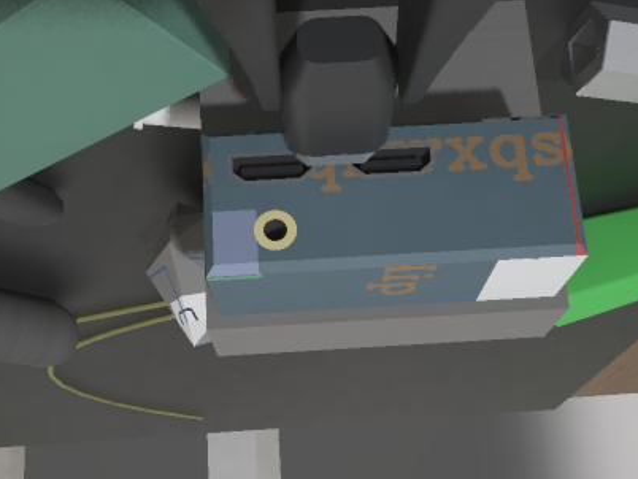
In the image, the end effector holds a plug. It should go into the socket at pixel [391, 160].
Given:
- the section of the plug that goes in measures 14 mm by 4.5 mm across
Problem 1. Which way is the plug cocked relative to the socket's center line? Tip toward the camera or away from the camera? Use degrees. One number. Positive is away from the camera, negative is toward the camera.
+2

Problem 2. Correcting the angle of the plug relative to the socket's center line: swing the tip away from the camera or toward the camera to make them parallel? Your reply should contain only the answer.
toward

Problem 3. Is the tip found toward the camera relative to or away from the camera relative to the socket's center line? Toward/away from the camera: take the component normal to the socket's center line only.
toward

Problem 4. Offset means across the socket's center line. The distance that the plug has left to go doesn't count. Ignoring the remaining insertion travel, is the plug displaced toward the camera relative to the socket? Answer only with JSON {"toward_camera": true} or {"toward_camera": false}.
{"toward_camera": true}

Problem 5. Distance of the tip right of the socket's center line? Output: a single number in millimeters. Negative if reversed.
-10.2

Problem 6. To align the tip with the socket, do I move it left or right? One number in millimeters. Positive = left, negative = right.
-10.2
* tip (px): [335, 153]
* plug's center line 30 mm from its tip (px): [339, 56]
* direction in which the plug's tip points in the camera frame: [0.00, 0.22, 0.98]
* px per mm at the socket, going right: 5.5
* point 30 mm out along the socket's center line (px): [409, 61]
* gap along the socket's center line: 4.3 mm
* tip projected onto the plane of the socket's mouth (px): [334, 165]
